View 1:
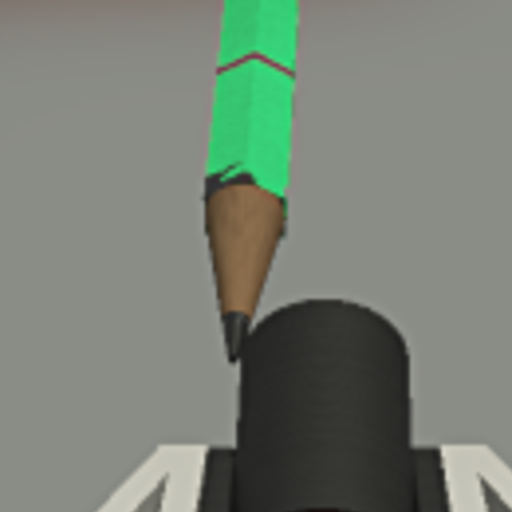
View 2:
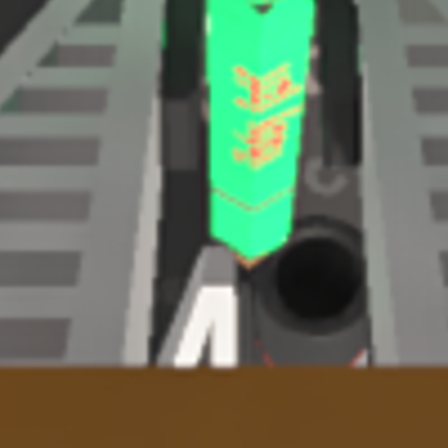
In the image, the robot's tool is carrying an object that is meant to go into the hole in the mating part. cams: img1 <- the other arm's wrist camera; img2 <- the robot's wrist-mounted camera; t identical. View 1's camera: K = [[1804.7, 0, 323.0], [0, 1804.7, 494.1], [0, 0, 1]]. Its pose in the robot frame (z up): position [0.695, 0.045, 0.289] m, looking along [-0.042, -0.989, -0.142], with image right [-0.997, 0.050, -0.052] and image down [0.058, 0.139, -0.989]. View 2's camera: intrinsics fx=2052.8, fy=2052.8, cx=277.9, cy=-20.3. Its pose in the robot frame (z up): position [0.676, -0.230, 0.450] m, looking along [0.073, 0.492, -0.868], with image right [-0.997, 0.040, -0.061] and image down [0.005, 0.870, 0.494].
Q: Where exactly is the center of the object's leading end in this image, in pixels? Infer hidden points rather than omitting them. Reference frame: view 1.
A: (233, 360)

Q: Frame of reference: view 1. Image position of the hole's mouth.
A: (324, 359)

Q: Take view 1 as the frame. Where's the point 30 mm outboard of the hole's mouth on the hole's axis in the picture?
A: (326, 133)

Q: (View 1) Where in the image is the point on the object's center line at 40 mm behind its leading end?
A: (256, 72)

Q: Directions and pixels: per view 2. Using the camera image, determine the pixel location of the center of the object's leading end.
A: (248, 264)

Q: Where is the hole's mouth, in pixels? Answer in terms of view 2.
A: (317, 276)

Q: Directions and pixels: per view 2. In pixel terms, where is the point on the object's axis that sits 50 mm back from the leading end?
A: (254, 120)

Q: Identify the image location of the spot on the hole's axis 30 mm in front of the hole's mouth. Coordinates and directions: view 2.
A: (326, 200)

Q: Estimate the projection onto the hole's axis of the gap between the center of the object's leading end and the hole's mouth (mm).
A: 0.9 mm

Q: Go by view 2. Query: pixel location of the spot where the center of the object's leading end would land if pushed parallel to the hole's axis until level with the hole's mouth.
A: (248, 266)

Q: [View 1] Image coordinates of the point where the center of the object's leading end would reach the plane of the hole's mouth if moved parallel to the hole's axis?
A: (232, 367)

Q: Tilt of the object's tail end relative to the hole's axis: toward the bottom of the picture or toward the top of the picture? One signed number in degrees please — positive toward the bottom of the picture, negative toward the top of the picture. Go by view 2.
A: 0

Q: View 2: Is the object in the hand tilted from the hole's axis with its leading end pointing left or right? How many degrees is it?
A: left, 1°

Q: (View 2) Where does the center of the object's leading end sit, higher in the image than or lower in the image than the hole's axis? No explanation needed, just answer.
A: higher

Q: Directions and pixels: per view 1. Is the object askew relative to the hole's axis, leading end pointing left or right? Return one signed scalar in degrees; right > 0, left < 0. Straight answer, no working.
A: -1

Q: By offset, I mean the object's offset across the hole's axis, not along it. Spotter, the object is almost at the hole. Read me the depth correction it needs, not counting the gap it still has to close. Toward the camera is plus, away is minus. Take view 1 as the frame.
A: +1.2 mm
